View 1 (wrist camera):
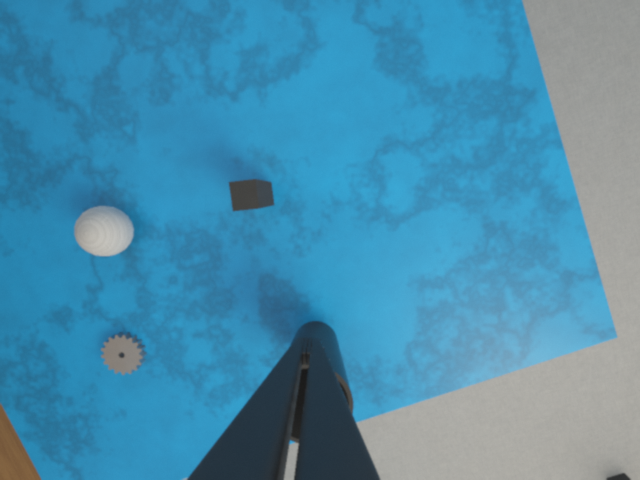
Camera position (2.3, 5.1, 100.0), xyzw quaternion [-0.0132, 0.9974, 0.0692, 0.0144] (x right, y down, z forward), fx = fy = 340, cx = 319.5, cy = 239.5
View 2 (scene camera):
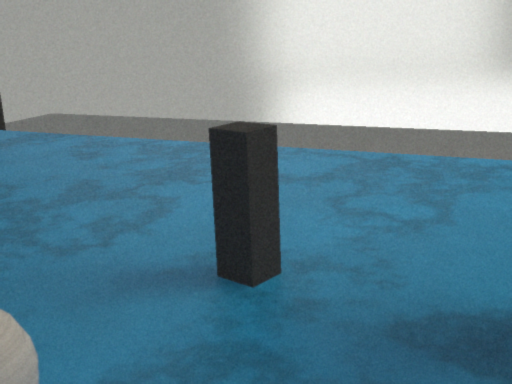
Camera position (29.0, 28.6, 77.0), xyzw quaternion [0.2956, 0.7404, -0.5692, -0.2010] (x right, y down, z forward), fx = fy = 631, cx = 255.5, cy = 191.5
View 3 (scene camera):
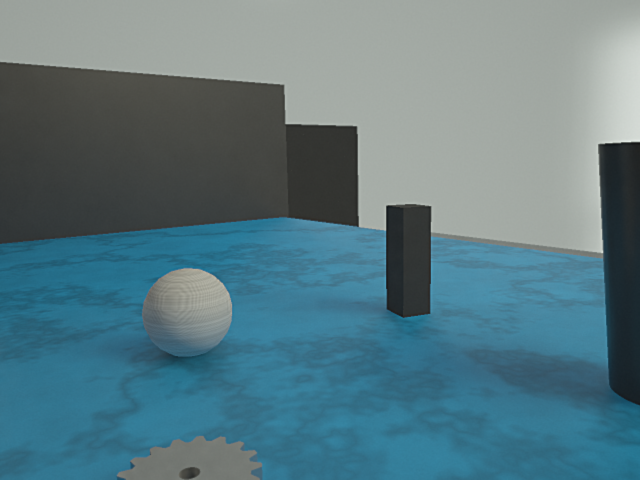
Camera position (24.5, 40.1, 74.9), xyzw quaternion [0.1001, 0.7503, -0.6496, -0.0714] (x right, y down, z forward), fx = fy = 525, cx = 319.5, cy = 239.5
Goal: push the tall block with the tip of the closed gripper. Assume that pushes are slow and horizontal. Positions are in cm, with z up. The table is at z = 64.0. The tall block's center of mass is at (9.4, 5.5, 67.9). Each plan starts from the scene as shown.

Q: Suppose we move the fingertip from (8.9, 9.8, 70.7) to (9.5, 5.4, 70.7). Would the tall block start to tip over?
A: Yes.

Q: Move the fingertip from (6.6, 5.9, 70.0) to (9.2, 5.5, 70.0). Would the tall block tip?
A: Yes.
